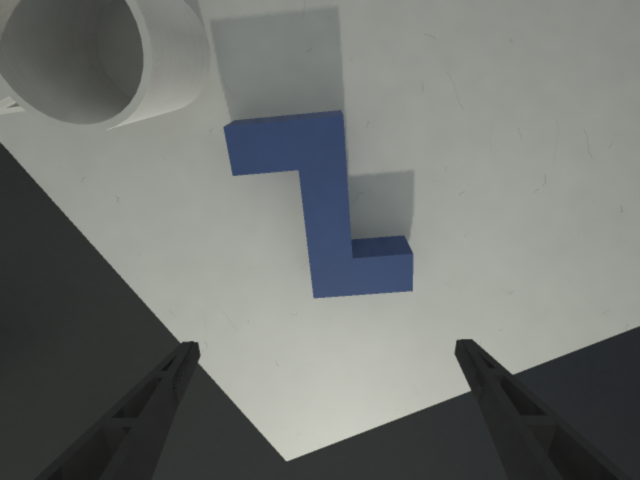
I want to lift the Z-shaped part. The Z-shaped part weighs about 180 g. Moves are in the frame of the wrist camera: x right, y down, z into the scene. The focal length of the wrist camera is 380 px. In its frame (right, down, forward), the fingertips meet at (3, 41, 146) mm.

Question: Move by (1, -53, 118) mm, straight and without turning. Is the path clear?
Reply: Yes.

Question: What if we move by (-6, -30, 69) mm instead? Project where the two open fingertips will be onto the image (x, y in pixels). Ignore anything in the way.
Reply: (228, 261) and (401, 259)

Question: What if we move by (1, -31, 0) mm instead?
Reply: (202, 267) and (457, 264)

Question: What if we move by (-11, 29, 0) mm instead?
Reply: (172, 422) and (427, 421)

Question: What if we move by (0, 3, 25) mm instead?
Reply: (217, 339) and (435, 337)

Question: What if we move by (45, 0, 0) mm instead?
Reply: (316, 348) and (573, 346)

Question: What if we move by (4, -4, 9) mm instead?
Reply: (216, 331) and (457, 329)

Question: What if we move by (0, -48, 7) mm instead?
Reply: (205, 224) and (448, 221)

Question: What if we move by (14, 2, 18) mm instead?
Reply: (244, 340) and (472, 338)
